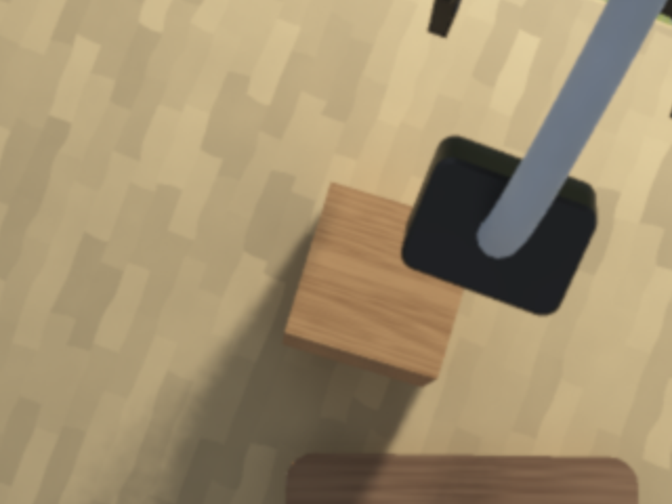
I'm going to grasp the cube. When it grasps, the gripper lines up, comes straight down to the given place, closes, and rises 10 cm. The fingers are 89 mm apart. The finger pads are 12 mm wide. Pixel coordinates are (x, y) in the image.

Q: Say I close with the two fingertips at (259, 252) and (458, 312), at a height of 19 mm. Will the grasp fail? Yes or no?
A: No
